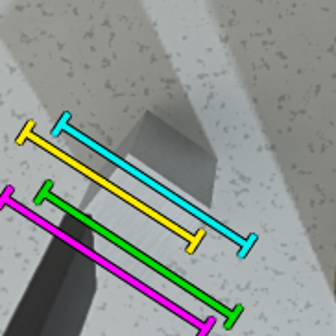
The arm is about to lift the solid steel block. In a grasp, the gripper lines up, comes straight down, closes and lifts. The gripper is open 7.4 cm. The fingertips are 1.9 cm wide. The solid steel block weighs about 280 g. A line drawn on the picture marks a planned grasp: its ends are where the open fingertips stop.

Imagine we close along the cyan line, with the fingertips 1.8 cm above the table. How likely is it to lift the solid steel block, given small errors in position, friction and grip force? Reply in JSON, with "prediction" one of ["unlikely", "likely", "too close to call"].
{"prediction": "likely"}
